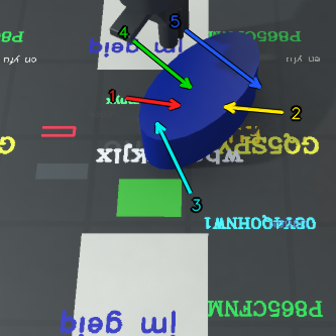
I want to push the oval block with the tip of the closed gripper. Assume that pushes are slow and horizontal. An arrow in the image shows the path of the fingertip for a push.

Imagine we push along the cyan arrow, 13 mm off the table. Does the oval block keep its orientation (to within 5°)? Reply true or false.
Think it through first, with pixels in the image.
The push goes from (190, 192) to (157, 123).
In the image, it goes mostly up.
The center of mass is at (201, 100).
The push's line passes left of the center of mass.
Pushing up, left of the center of mass, turns it clockwise.
Answer: false
